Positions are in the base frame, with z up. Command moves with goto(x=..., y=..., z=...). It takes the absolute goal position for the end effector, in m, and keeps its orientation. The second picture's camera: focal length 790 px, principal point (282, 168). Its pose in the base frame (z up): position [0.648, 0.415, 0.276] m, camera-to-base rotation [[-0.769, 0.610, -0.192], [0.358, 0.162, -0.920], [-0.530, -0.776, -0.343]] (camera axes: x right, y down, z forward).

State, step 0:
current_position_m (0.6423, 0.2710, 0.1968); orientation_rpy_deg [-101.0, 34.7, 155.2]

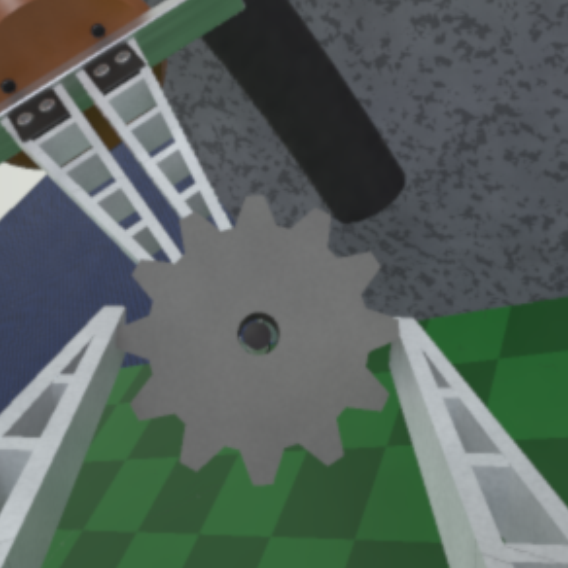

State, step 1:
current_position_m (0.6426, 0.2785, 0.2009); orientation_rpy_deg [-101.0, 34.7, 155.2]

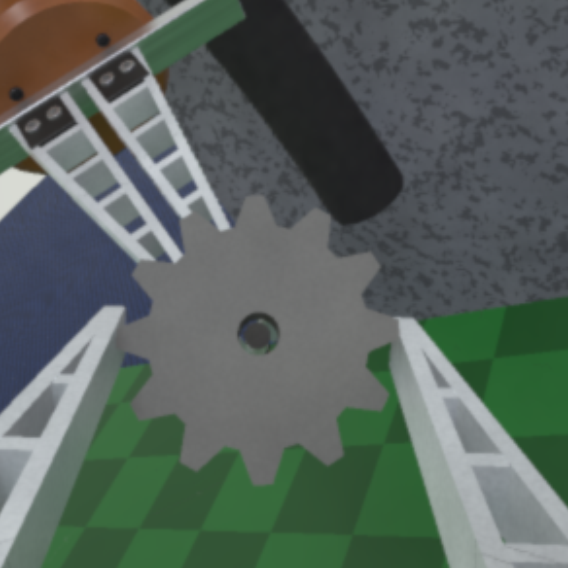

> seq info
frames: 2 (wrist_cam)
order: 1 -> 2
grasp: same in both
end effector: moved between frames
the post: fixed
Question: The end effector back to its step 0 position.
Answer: goto(x=0.6423, y=0.2710, z=0.1968)
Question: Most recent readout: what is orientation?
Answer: [-101.0, 34.7, 155.2]
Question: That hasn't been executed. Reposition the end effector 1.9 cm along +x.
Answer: goto(x=0.6616, y=0.2785, z=0.2009)
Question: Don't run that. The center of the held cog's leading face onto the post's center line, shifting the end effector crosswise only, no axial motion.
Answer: goto(x=0.6419, y=0.2779, z=0.2019)
